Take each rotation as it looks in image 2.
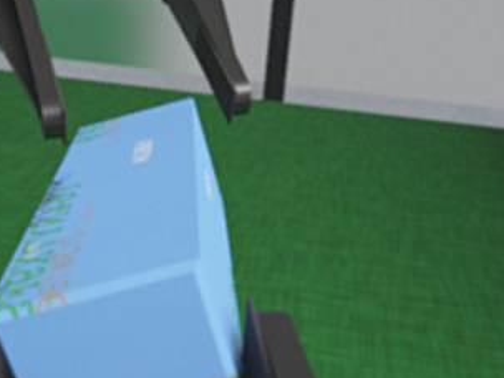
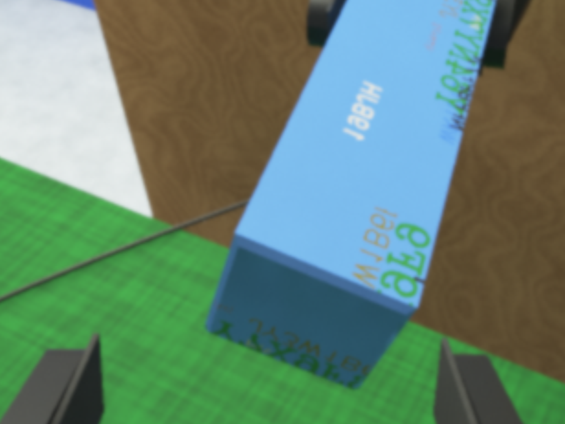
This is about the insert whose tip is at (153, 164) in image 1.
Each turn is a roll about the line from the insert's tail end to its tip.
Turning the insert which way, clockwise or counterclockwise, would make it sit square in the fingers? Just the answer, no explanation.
Counterclockwise
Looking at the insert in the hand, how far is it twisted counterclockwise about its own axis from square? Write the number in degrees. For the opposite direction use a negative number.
-18.9
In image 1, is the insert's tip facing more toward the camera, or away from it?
Away
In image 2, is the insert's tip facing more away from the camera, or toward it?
Toward
